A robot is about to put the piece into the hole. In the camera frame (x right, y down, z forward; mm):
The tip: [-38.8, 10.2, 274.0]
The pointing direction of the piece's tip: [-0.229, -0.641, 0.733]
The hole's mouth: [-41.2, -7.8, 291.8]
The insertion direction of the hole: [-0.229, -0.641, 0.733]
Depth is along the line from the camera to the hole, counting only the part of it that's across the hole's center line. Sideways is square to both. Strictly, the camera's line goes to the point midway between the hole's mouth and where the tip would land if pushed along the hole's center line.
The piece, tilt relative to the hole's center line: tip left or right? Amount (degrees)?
0.0 deg
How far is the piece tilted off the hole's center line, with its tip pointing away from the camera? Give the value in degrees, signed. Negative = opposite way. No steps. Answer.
0.0
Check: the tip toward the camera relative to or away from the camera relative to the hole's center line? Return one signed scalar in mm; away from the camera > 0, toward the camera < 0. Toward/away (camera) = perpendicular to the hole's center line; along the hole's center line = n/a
2
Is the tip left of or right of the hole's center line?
Left
